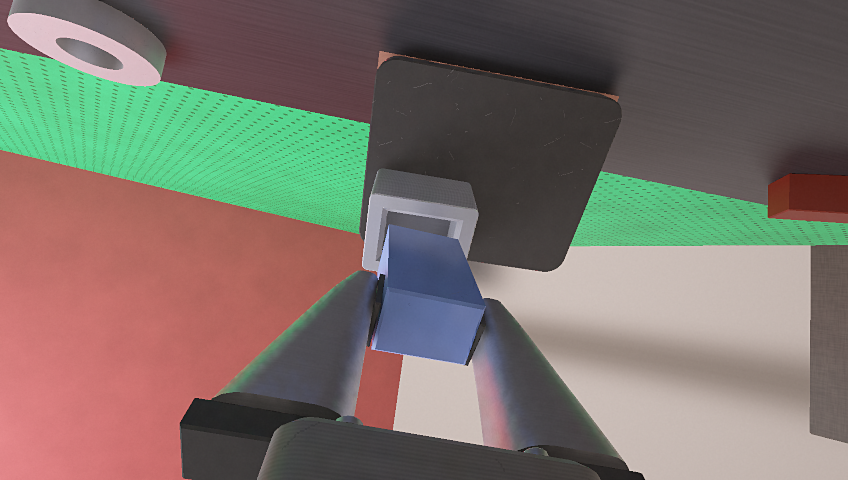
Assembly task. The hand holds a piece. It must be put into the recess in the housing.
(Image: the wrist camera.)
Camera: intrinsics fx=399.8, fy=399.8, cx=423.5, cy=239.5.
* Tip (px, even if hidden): (417, 254)
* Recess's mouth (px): (418, 241)
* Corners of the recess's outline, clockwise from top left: (387, 212), (457, 223), (447, 267), (380, 257)
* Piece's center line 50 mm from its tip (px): (427, 325)
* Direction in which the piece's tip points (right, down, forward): [-0.07, -0.37, 0.93]
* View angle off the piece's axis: 23.8 deg
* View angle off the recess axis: 29.7 deg
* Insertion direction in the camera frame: [0.00, -0.49, 0.87]
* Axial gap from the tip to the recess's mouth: 7.3 mm
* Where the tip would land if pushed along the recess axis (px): (417, 244)
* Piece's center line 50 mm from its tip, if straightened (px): (415, 345)

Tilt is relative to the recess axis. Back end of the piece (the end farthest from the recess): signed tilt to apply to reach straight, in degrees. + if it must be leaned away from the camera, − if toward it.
8.1°

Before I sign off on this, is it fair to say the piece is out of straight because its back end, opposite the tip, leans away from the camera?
No

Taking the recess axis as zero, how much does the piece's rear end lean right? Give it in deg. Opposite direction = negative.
3.9

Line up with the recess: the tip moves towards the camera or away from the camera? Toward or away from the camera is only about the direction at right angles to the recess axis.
Towards

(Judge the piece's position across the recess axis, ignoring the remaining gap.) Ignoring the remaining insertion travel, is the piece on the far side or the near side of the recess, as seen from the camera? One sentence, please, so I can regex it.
It is on the far side.

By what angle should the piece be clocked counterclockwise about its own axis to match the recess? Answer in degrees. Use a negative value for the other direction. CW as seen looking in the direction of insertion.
5.1

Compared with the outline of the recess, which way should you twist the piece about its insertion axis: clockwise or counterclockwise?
Twist it counterclockwise.
